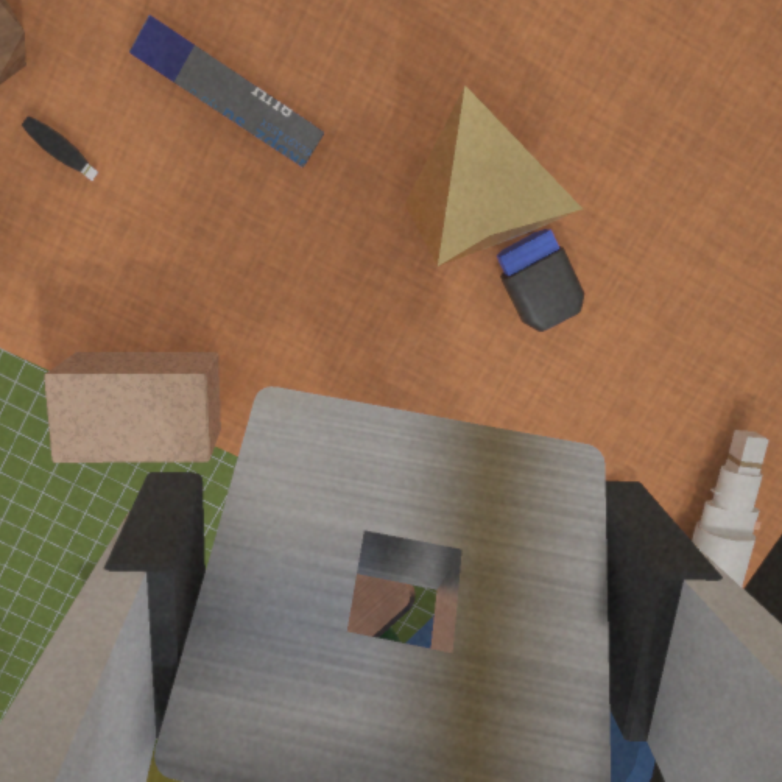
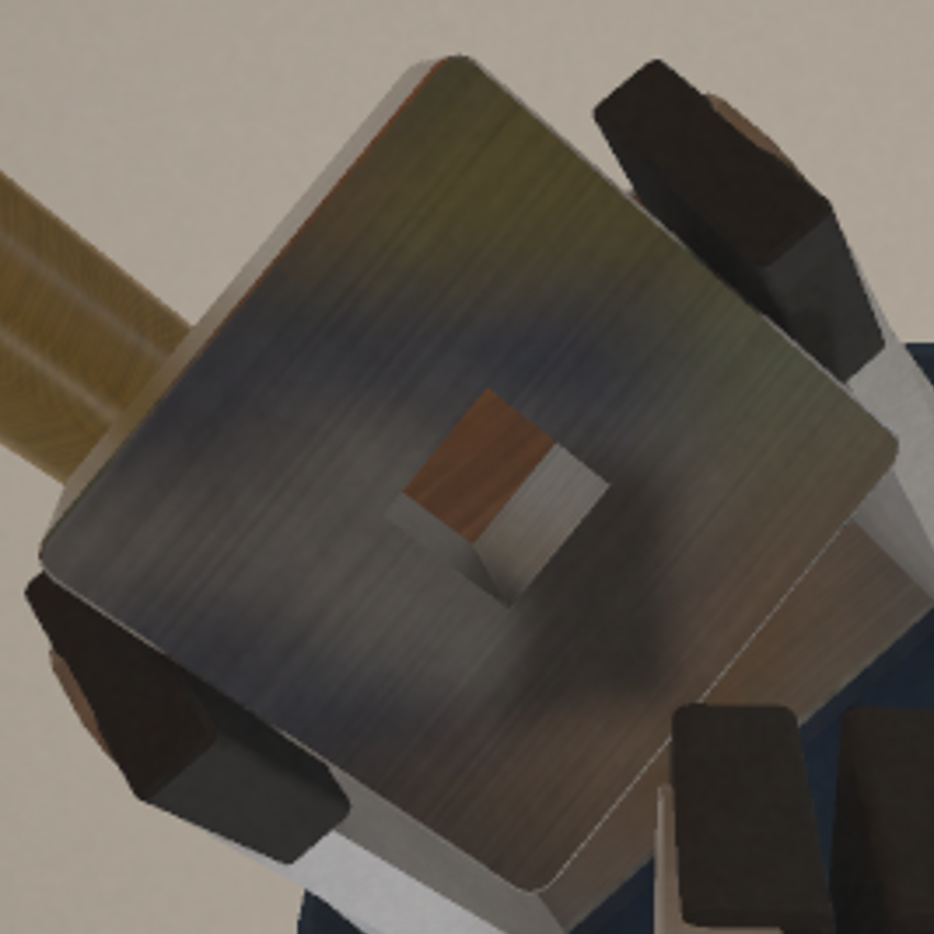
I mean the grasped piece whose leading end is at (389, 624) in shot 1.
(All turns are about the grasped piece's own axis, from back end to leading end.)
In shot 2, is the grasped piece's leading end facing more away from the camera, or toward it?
Toward
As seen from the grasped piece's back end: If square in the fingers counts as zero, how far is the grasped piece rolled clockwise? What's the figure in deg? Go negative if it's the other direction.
10
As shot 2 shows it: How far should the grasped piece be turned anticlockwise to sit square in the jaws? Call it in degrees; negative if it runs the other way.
-10
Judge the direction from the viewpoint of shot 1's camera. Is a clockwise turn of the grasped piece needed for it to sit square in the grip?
No
